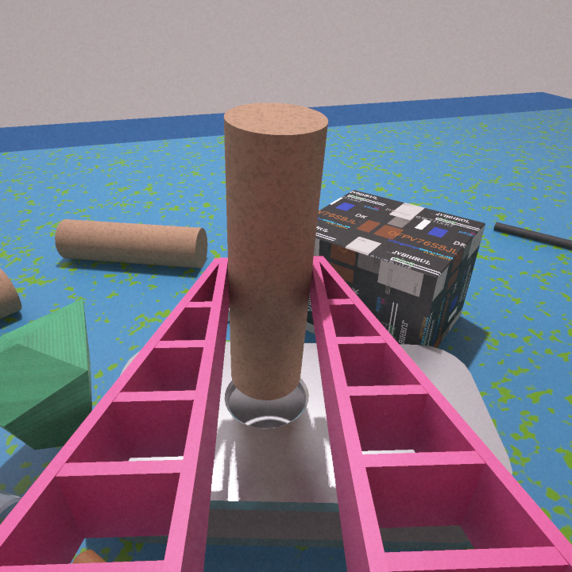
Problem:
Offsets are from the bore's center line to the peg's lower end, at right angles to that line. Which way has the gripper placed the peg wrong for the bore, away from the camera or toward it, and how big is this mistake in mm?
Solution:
Away from the camera, 4 mm.
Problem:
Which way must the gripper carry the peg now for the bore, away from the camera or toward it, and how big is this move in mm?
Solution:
Toward the camera, 4 mm.
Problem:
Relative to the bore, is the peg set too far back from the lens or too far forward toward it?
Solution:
Too far back from the lens, 4 mm.
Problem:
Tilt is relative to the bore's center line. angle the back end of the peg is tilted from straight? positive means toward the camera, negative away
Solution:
+3.8°
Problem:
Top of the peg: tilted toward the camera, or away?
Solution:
Toward
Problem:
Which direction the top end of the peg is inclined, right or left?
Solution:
It is inclined to the right.
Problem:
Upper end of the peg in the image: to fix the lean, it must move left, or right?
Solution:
left
